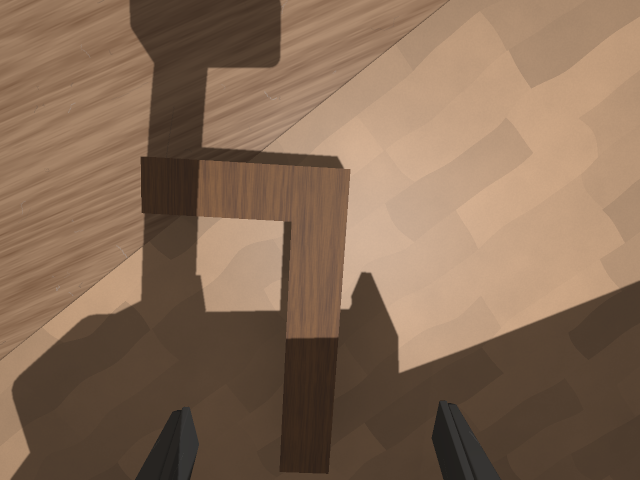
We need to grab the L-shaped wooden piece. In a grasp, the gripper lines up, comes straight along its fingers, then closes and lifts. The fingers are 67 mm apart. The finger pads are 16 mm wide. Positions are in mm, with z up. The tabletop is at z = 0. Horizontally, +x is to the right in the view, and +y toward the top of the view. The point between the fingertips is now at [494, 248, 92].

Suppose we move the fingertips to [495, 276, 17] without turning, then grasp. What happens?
It's held firmly, and lifts cleanly.

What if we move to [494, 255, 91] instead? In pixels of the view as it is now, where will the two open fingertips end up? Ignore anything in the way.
[194, 401] and [434, 395]

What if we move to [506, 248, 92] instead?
[238, 424] and [476, 418]
